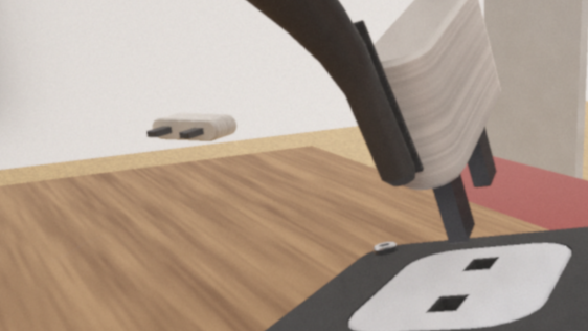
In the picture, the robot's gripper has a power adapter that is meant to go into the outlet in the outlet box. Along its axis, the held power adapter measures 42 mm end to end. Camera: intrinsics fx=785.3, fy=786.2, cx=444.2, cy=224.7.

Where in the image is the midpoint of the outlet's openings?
(465, 282)
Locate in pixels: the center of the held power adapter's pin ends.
(475, 206)
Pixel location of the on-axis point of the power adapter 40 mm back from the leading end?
(423, 25)
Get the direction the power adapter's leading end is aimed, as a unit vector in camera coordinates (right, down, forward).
[0.26, 0.84, 0.48]
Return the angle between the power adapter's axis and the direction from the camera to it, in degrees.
62°
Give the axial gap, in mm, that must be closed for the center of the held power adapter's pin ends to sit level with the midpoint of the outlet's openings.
10.5 mm
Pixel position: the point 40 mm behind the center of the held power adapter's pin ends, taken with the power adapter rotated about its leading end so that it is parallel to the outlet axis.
(439, 14)
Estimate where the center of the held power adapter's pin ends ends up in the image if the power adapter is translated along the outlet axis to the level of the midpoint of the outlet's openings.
(483, 253)
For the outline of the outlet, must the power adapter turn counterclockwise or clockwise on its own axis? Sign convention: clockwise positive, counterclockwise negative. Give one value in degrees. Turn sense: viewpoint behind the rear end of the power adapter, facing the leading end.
0
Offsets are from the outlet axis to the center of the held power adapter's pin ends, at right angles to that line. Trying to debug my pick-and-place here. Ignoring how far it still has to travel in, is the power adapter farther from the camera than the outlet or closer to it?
Farther
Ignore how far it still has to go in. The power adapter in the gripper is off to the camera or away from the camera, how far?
Away from the camera, 17.4 mm.
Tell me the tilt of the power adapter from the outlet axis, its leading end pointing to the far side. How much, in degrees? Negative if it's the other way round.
16
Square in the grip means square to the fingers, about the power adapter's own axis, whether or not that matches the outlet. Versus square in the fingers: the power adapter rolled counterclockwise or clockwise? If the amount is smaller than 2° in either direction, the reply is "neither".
neither
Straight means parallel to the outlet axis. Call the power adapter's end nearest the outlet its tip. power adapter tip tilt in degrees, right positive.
5
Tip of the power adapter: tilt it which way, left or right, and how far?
5° to the left
